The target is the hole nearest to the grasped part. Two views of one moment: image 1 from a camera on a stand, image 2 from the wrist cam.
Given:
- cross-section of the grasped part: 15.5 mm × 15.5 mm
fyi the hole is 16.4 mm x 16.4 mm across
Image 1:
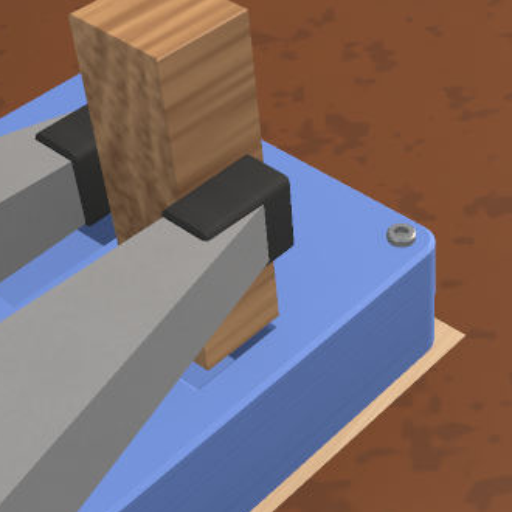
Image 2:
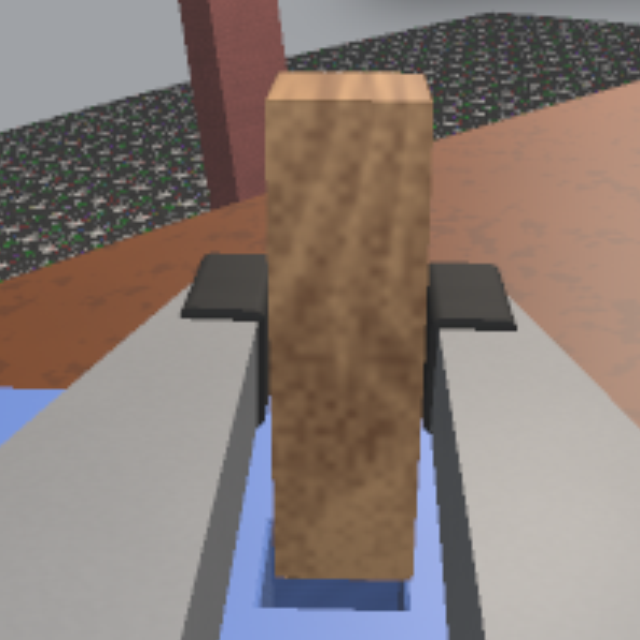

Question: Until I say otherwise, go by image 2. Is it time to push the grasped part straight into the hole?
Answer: Not yet. Shift the grasped part 1 mm to the left and 1 mm toward the viewer. Then push it straight in.

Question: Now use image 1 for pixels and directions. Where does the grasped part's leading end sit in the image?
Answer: (208, 321)

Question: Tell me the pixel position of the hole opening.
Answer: (197, 332)

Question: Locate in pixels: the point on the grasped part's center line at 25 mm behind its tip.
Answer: (187, 194)

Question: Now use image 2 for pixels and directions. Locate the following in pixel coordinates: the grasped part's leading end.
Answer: (345, 541)

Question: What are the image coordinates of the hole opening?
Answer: (334, 563)

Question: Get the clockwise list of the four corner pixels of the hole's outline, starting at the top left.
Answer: (270, 522), (402, 525), (405, 608), (259, 604)

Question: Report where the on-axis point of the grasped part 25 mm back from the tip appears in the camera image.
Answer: (347, 350)

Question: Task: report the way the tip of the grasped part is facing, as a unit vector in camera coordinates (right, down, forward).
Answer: [0.01, 0.91, 0.42]

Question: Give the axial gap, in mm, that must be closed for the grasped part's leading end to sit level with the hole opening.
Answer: 2 mm

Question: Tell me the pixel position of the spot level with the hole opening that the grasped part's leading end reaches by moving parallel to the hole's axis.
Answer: (344, 556)

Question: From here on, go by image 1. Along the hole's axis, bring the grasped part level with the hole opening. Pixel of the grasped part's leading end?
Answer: (209, 330)
